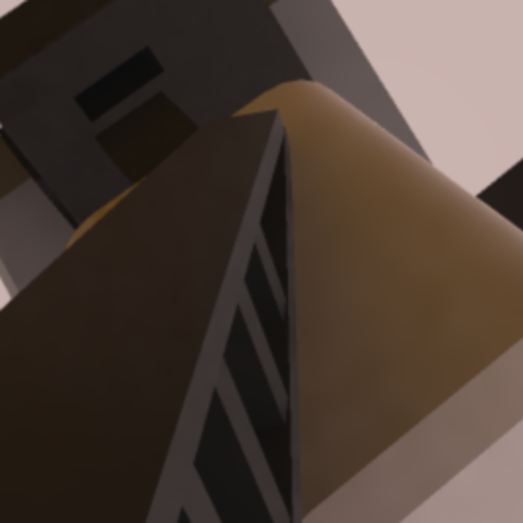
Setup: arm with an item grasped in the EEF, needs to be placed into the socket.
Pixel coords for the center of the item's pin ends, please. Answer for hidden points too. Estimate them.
[168, 175]
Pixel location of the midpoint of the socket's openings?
[161, 142]
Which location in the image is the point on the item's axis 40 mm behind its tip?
[448, 483]
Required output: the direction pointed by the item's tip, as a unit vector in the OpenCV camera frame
[-0.52, -0.43, 0.74]
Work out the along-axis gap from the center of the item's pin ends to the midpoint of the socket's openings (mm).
4 mm
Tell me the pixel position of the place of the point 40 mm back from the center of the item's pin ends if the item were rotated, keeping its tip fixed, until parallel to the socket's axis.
[404, 398]
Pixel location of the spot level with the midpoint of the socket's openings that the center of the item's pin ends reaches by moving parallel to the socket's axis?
[152, 160]
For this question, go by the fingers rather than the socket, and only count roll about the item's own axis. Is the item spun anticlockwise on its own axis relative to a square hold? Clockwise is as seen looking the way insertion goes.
yes
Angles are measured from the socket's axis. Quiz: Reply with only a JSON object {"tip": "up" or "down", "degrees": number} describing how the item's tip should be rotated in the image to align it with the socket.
{"tip": "down", "degrees": 9}
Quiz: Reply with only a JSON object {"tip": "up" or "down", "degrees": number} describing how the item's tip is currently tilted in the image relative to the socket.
{"tip": "up", "degrees": 9}
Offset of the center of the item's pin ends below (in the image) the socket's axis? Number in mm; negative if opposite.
1
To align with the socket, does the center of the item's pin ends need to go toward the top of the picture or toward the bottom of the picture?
up
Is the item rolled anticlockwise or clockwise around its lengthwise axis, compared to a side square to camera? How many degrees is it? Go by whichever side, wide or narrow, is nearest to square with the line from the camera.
clockwise, 7 degrees
